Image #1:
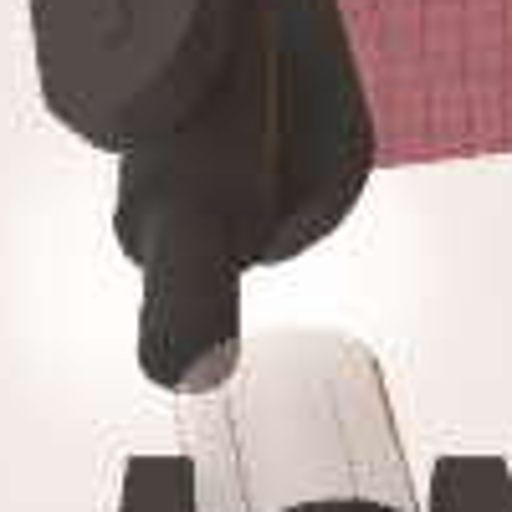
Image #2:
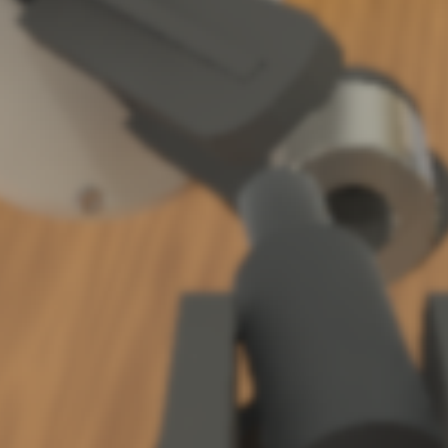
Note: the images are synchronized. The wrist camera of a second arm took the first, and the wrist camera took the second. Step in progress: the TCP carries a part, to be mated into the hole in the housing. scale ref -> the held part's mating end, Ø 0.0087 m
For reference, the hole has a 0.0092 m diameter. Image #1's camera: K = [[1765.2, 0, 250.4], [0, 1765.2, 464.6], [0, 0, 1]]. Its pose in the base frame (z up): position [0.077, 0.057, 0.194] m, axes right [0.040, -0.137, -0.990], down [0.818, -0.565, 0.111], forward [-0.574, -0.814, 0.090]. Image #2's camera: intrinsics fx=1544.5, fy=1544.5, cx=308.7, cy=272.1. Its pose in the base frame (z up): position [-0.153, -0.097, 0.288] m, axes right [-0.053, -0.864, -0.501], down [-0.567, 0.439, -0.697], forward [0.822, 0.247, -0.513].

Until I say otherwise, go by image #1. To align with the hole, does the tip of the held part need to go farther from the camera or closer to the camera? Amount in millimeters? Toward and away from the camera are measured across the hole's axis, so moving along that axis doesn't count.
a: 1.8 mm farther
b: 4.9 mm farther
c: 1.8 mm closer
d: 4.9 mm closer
b

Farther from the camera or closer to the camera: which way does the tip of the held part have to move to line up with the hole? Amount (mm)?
farther, 4.9 mm

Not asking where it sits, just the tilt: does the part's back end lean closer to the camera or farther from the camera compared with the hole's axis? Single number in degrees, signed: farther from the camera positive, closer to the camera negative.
+6

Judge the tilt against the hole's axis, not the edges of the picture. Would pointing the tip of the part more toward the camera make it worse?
Yes

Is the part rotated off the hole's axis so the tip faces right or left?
left
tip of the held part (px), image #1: [187, 360]
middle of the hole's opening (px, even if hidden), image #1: [277, 394]
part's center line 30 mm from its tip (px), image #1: [198, 134]
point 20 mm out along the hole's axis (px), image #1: [240, 227]
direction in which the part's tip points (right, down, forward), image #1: [-0.01, 0.75, -0.66]
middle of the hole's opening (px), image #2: [352, 222]
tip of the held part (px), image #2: [279, 200]
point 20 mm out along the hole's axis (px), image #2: [357, 315]
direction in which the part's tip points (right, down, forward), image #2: [-0.17, -0.54, 0.82]
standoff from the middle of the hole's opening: 1.6 mm
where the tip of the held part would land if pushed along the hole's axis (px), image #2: [279, 194]
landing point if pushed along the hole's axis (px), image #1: [190, 374]
